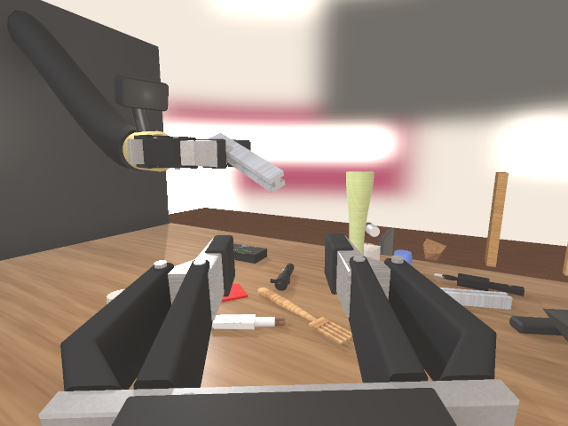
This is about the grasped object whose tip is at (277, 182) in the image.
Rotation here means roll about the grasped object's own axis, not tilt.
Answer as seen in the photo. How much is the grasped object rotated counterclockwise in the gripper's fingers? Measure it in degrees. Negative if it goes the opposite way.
30

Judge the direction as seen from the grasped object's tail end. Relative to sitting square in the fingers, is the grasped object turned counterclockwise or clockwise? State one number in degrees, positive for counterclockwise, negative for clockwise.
-30

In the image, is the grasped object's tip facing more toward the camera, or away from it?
Toward
